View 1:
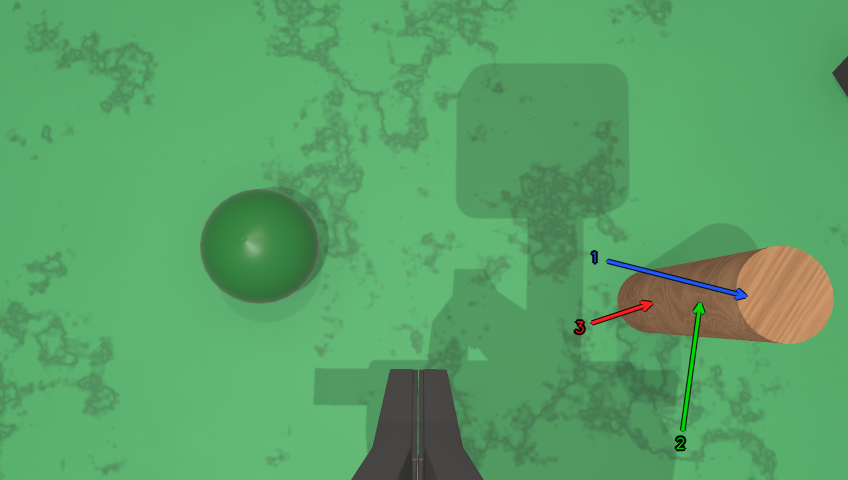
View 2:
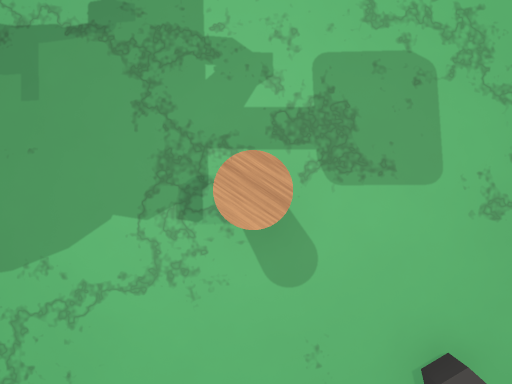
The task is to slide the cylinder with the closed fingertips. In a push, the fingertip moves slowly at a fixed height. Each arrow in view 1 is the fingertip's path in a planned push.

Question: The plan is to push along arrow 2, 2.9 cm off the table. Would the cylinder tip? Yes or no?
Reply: No
